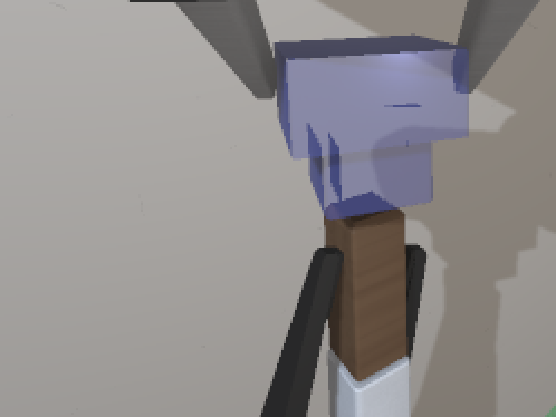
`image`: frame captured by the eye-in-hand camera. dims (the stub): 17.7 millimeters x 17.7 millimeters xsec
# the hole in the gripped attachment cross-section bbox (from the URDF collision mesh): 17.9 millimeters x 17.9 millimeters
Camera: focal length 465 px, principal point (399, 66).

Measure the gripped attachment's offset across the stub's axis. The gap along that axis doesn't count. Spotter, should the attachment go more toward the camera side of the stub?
No
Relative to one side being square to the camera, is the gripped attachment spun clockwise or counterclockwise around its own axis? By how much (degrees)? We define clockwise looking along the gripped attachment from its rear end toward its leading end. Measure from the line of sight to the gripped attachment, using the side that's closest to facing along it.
15 degrees counterclockwise
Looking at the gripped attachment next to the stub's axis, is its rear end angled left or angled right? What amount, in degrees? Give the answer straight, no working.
0 degrees
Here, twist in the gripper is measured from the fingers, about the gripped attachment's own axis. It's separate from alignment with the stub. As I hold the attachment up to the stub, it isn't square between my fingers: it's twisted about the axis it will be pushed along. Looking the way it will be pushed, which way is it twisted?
Counterclockwise
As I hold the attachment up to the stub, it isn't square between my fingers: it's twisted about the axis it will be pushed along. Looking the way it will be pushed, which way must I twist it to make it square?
Clockwise
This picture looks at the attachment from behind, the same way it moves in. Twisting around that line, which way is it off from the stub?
Clockwise.
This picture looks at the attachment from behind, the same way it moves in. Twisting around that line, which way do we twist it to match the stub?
Counterclockwise.
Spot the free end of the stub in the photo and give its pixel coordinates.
(363, 205)
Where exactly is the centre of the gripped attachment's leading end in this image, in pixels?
(367, 189)
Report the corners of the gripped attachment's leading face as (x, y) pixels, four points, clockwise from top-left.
(308, 177), (399, 164), (435, 202), (326, 221)
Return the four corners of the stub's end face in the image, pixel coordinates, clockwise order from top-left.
(328, 203), (371, 190), (399, 208), (354, 223)
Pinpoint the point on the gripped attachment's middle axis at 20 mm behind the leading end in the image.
(365, 119)
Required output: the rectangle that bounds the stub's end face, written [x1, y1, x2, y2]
[328, 190, 399, 223]
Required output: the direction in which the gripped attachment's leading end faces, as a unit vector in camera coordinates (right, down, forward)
[0.02, 0.99, 0.17]
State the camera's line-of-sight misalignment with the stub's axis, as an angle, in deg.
64
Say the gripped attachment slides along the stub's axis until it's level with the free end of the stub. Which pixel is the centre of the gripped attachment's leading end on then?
(368, 210)
